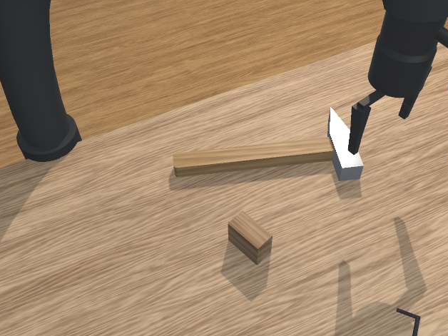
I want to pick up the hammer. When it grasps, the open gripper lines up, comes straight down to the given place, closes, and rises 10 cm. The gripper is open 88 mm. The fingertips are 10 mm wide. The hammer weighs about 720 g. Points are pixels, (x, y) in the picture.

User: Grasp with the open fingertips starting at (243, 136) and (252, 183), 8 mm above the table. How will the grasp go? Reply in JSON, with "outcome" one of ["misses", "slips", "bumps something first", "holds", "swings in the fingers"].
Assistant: {"outcome": "swings in the fingers"}
